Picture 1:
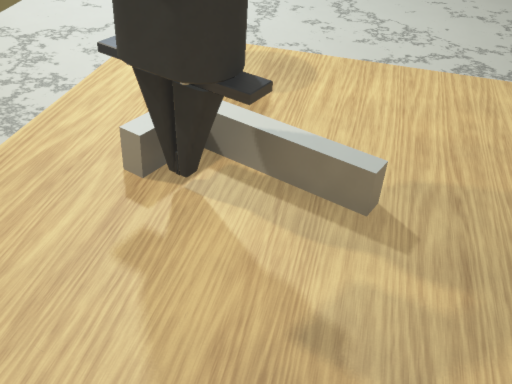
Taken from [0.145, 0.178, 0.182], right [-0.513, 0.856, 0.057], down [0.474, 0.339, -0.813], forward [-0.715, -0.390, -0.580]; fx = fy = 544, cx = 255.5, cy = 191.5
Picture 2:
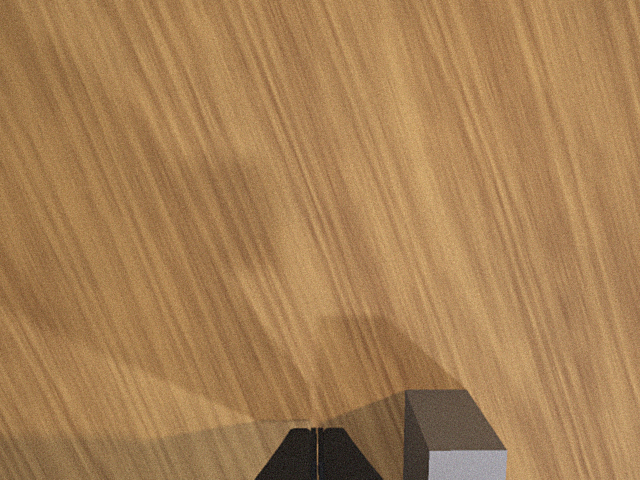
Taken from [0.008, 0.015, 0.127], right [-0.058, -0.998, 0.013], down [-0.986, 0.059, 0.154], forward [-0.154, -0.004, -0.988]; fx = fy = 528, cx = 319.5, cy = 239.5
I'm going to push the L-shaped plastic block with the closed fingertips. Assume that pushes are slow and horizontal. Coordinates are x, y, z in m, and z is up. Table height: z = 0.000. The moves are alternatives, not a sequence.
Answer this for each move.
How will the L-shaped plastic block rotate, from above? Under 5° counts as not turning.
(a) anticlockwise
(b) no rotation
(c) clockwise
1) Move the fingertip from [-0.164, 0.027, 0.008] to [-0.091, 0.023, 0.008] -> a
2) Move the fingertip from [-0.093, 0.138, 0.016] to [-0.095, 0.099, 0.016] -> b
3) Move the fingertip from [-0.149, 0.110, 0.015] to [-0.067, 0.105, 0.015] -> c
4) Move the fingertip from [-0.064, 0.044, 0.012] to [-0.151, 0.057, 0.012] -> a
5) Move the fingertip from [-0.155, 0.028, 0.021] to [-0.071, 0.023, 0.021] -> a
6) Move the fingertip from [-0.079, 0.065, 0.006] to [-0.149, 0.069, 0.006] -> a
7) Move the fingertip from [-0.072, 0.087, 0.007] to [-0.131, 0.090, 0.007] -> a
